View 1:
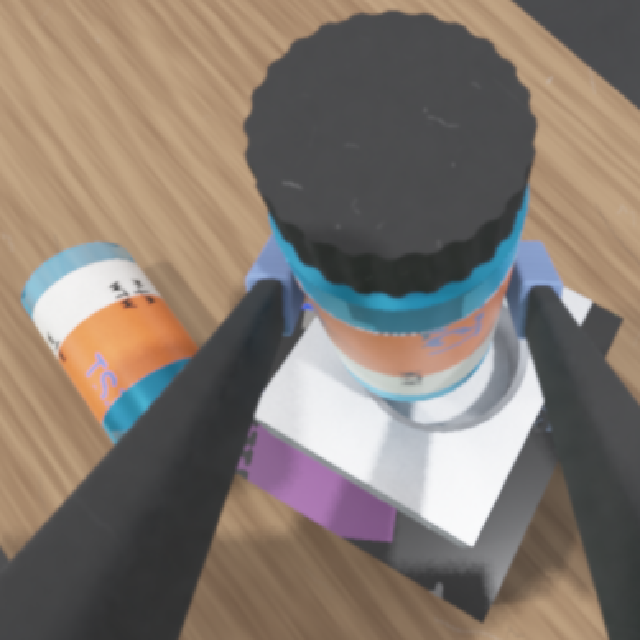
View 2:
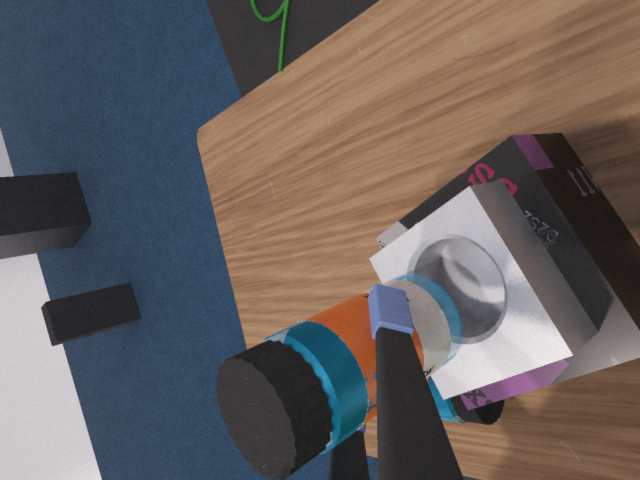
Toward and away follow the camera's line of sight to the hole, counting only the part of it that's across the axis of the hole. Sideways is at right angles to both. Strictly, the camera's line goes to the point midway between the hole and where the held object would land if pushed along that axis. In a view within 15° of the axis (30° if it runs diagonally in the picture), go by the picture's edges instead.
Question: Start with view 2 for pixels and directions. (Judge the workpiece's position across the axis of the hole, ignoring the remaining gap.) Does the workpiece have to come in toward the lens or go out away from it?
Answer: in
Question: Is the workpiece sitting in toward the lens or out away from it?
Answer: out
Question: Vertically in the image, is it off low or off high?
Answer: Low
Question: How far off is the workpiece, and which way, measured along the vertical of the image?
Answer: 4.6 mm toward the bottom
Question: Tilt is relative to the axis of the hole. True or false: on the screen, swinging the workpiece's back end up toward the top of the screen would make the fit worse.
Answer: False
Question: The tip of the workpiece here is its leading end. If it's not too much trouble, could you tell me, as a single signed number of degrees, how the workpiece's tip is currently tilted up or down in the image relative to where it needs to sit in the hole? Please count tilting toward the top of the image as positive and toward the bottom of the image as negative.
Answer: +3°
